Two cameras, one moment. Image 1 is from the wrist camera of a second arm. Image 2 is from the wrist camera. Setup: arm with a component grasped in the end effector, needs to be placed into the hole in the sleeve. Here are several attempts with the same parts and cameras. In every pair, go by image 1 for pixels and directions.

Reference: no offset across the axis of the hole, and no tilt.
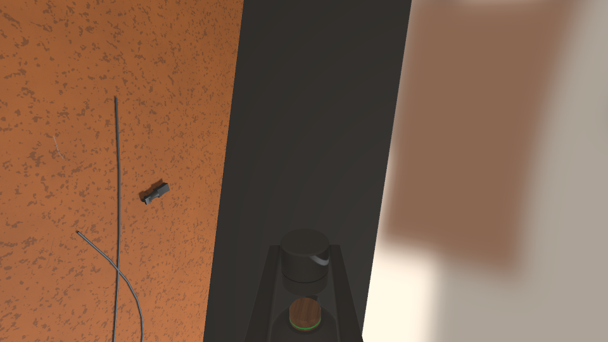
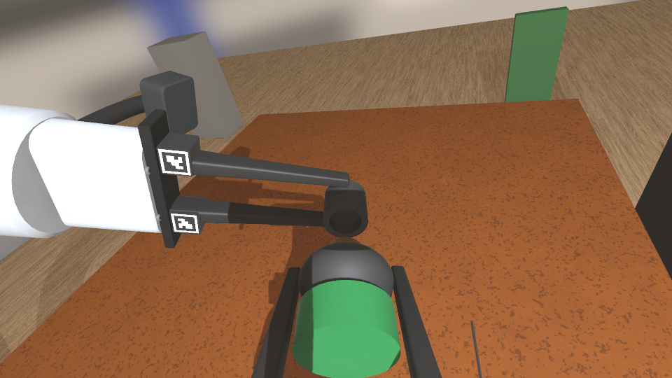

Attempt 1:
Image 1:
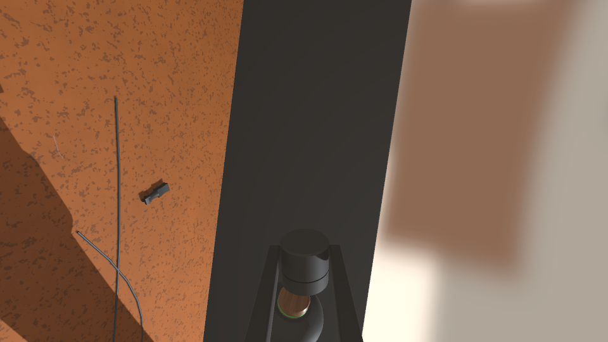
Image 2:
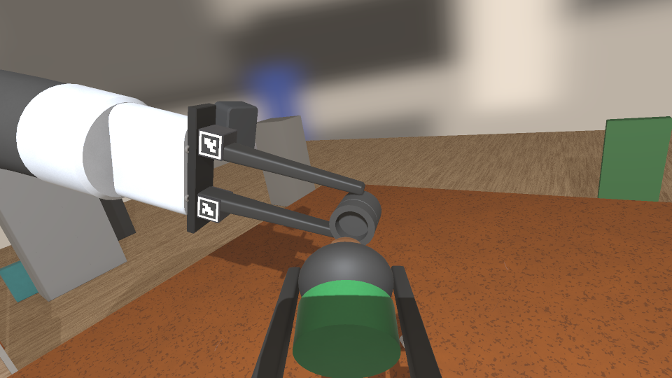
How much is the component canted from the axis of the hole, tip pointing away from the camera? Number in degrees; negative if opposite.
-18
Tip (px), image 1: [295, 297]
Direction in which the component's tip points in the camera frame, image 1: [0.21, -0.78, -0.59]

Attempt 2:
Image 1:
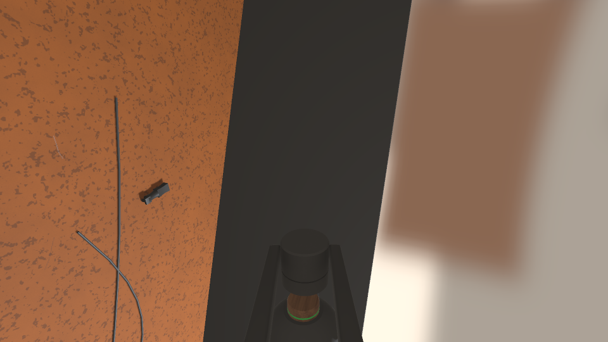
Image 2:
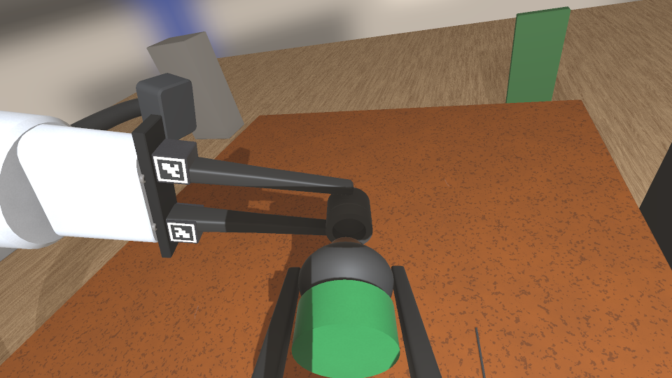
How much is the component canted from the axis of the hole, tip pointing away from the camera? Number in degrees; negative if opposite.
1
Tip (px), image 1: [303, 299]
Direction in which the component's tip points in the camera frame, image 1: [-0.01, -0.95, -0.32]

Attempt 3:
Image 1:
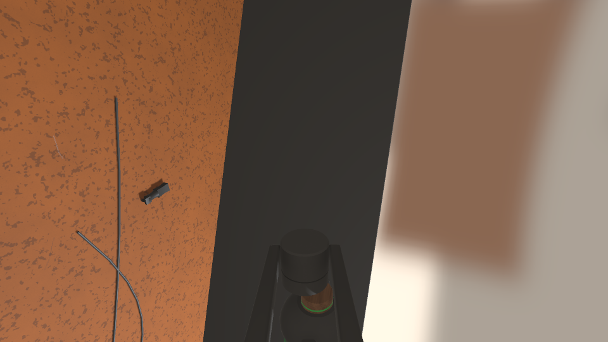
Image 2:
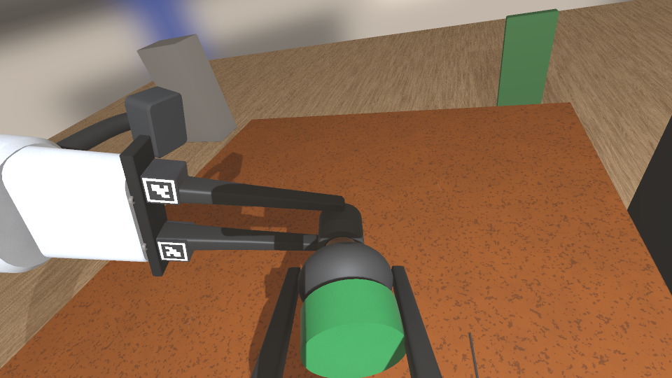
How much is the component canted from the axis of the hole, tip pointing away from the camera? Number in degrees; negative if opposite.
-4
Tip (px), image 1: [316, 290]
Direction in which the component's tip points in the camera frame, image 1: [-0.02, -0.92, -0.40]

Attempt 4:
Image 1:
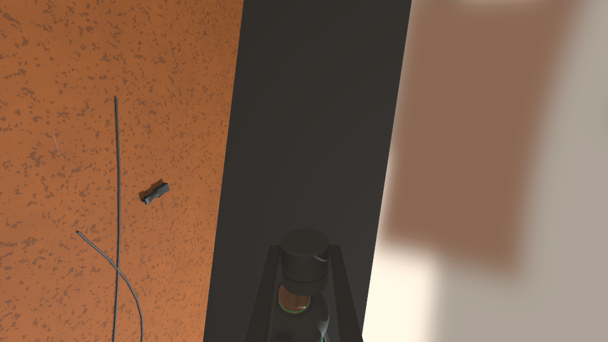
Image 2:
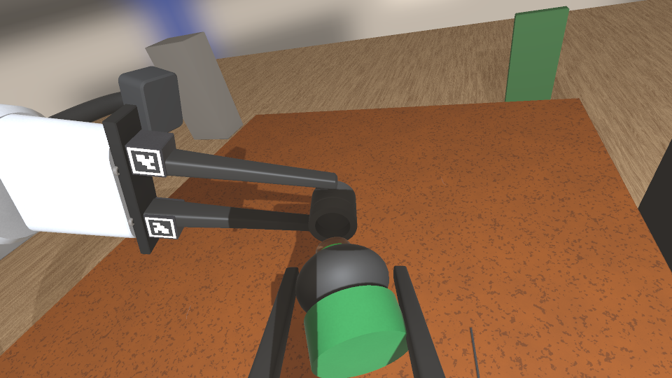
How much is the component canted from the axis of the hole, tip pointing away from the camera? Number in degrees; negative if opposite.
-15
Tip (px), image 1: [294, 291]
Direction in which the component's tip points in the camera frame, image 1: [0.06, -0.83, -0.56]
